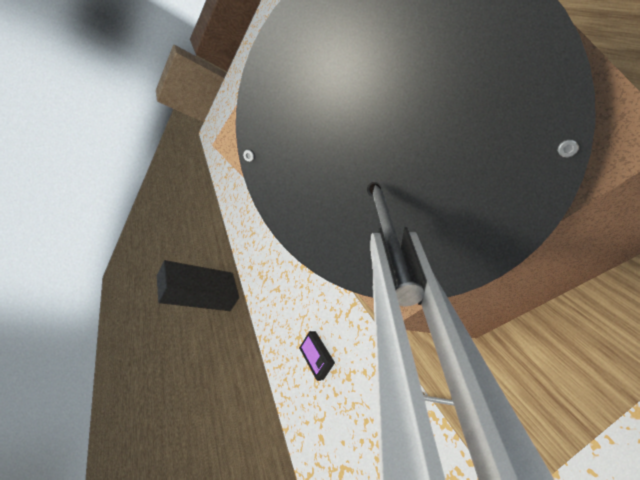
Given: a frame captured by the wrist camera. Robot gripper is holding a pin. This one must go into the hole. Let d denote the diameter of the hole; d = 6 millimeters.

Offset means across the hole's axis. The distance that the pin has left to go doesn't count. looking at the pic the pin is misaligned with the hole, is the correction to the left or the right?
to the left
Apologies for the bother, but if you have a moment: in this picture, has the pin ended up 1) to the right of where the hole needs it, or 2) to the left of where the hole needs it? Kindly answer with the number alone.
1
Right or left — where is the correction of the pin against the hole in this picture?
Left
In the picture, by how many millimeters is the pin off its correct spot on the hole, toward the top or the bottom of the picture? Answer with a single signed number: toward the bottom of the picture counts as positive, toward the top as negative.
-4 mm
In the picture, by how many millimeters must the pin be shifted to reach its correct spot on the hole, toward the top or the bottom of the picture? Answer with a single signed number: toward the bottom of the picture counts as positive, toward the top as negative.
+4 mm
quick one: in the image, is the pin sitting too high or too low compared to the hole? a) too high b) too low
a
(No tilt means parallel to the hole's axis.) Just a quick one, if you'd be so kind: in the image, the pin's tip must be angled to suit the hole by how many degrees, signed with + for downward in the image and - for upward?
+14°
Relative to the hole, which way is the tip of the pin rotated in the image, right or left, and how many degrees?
Left, 24 degrees
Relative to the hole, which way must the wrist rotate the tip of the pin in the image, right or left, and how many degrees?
Right, 24 degrees
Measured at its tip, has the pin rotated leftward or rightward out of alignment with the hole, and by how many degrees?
Leftward, 24°
